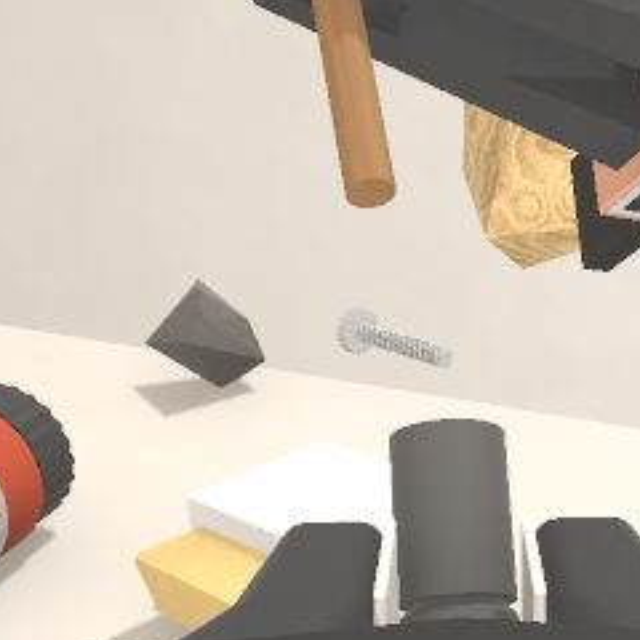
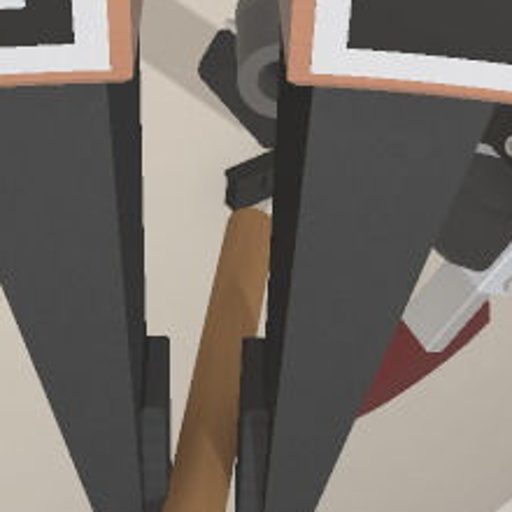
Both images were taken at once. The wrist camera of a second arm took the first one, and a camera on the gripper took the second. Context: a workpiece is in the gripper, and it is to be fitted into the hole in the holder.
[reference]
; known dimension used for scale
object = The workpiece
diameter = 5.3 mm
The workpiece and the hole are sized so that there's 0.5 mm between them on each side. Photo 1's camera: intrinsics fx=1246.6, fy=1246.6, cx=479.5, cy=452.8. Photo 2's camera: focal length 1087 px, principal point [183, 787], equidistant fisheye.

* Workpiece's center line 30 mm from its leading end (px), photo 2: [211, 424]
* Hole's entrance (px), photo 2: [282, 81]

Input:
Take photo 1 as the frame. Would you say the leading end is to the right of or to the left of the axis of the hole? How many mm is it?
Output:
Left, 6.1 mm

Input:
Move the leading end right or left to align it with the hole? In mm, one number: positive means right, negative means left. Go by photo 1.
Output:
+6.1

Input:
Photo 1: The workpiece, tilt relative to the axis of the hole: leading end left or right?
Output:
Right

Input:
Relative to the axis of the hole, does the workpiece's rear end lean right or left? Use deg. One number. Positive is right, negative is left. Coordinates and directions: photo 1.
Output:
-6
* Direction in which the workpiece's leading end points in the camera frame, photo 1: [0.18, 0.91, -0.37]
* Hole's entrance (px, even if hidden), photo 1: [446, 436]
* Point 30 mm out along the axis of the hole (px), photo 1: [428, 155]
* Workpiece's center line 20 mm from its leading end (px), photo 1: [343, 38]
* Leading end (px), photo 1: [371, 193]
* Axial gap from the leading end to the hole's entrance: 27.1 mm
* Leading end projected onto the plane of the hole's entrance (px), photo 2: [246, 112]
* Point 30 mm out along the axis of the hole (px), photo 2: [295, 207]
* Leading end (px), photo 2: [251, 226]
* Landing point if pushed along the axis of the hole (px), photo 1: [383, 446]

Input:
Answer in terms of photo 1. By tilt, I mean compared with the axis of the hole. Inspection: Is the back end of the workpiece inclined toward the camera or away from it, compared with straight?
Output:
The back end is inclined 6° away from the camera.

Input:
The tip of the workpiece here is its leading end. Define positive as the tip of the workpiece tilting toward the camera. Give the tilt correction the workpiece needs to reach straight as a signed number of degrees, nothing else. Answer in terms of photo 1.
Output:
-6

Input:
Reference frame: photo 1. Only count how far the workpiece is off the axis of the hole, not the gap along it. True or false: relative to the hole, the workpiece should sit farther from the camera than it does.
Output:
False

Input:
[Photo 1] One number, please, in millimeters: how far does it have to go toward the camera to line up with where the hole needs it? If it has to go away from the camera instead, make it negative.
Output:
+1.9 mm
